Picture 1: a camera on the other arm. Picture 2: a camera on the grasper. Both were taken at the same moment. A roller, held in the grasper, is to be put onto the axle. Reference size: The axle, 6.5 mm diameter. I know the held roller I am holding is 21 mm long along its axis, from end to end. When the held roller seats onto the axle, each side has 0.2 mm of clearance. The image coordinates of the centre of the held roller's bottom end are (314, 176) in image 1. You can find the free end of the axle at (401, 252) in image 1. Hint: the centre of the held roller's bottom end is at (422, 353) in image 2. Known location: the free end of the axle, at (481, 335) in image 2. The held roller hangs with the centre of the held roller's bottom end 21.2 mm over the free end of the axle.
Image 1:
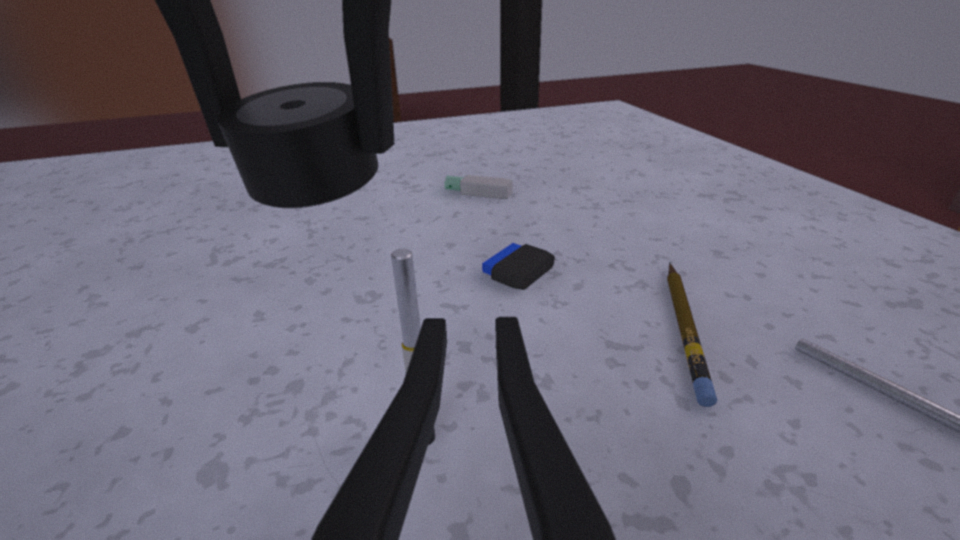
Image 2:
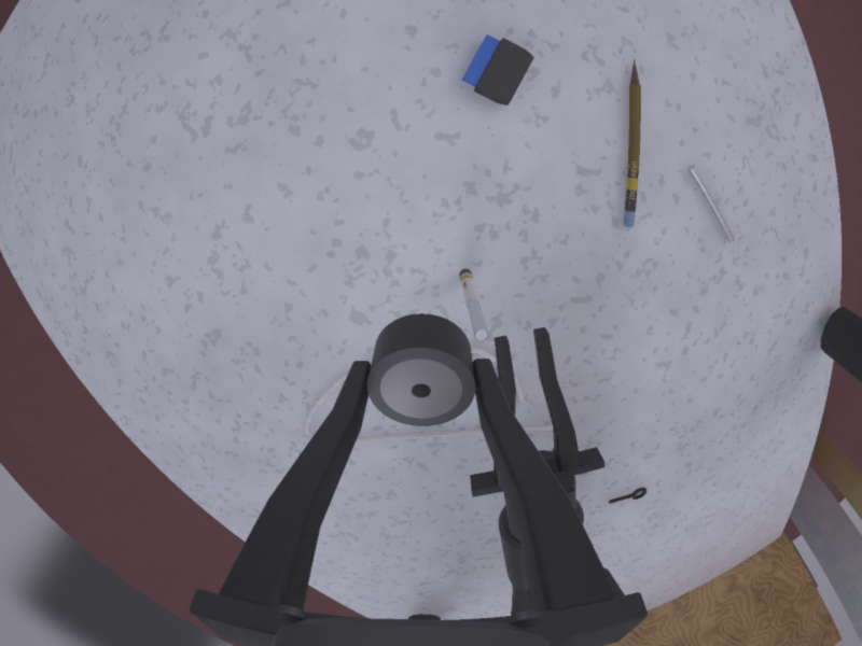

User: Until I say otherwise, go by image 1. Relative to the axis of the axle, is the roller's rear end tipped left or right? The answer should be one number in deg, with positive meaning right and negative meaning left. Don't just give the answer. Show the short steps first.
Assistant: Leading end at (314, 176)
20 mm back along its center line: (293, 108)
If it were straight, that would be at (299, 105)
The difference has a component of 5.7 px left
At about 3.91 px/mm, that's 5.7 / 3.91 = 1.5 mm
Its rear end leans asin(1.5 / 20) = 4° that way, so its leading end points right
=> -4
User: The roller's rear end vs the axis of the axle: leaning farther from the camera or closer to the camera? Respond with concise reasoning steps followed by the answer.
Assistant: Leading end at (314, 176)
20 mm back along its center line: (293, 108)
If it were straight, that would be at (299, 105)
The difference has a component of 1.7 px closer to the camera
At about 0.82 px/mm, that's 1.7 / 0.82 = 2.1 mm
Its rear end leans asin(2.1 / 20) = 6° that way, so its leading end points farther from the camera
=> Closer
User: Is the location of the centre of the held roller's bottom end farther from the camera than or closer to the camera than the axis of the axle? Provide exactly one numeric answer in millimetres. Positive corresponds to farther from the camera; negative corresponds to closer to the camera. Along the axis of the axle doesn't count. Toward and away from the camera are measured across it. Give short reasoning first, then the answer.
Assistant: Image 1: leading end at (314, 176), axle at (401, 252)
Image 2: leading end at (422, 353), axle at (481, 335)
Let g be the gap along the axis, d the offset away from image 1's camera, and s the offset to the right in image 1
s ≈ -20.8 mm
In image 1 it looks 25.2 mm out along the axis: 0.88 g + 0.48 d + 0.04 s = 25.2
In image 2 it looks 1.3 mm out along the axis: 0.48 g - 0.85 d - 0.2 s = 1.3
Solving: g = 21.2 mm, d = 15.3 mm
=> 15.3
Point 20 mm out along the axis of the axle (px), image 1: (393, 189)
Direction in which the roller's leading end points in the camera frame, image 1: [0.07, 0.78, 0.62]
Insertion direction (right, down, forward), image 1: [0.03, 0.85, 0.52]
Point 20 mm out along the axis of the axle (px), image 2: (487, 358)
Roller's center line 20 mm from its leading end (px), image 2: (421, 388)
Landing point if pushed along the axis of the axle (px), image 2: (423, 328)
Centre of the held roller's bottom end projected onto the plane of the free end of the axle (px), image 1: (328, 240)
